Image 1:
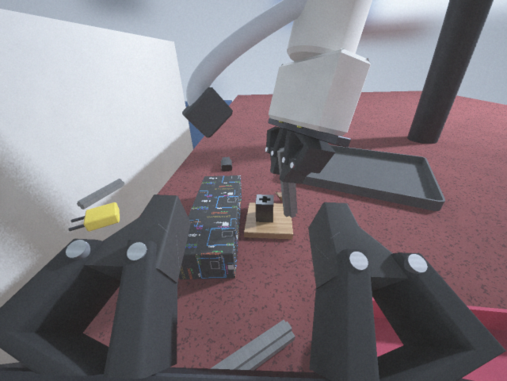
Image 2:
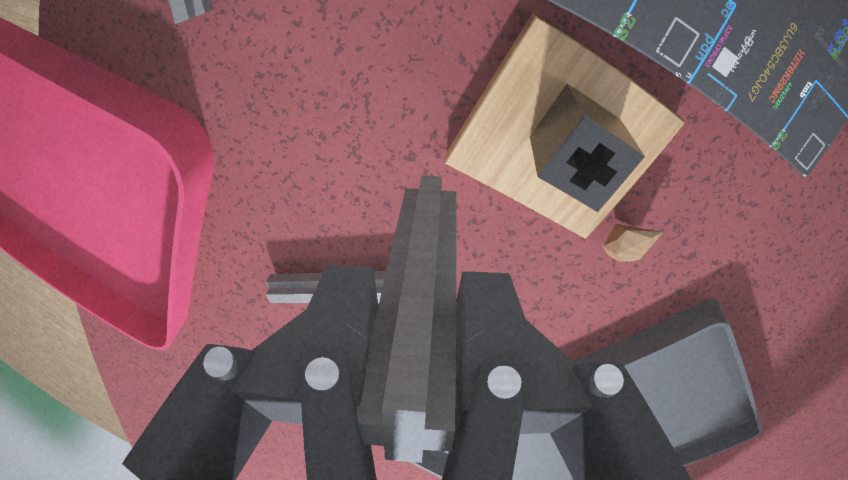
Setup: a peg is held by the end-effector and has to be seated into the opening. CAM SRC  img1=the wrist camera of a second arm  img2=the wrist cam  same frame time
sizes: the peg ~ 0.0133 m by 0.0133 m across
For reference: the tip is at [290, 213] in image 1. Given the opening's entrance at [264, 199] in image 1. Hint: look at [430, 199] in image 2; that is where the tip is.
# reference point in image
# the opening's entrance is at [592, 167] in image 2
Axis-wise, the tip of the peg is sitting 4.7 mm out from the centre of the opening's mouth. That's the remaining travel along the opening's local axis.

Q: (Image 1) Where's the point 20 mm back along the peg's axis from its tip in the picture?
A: [289, 197]
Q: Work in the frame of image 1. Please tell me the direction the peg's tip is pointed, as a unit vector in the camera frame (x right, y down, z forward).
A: [0.15, 0.87, 0.48]
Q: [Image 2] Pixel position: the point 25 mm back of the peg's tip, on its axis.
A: [424, 251]
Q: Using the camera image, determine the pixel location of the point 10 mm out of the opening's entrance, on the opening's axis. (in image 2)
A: [600, 186]
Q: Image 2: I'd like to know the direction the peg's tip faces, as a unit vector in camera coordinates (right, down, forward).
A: [0.06, -0.53, 0.85]
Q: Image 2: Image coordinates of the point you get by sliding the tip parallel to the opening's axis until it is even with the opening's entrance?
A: [432, 189]
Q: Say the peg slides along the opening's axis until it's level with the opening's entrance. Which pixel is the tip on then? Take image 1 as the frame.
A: [290, 217]
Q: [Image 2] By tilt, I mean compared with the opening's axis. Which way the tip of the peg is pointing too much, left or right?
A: It points too much to the left.
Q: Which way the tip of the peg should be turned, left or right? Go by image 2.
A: It should be turned to the right.
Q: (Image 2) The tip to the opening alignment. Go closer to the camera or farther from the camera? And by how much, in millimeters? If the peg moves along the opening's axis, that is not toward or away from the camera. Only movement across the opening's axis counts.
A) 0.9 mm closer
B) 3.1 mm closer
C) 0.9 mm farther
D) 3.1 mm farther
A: B
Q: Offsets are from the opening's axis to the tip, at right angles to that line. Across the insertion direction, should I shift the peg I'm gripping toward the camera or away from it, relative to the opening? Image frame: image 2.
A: I should shift it toward the camera.
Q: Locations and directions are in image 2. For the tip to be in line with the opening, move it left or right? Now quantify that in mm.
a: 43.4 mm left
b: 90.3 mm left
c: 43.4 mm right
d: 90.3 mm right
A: c
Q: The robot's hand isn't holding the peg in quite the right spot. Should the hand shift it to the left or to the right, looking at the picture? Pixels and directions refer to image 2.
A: It should shift it to the right.
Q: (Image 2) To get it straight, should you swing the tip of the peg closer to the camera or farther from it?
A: closer
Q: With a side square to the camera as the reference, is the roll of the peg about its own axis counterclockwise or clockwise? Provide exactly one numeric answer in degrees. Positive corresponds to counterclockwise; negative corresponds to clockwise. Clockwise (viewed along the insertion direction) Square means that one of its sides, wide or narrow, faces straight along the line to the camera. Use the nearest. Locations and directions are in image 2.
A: 3
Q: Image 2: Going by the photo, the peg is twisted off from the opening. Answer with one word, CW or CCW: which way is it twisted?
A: CCW
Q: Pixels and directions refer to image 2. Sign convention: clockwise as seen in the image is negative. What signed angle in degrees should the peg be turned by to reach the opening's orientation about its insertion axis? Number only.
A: -25
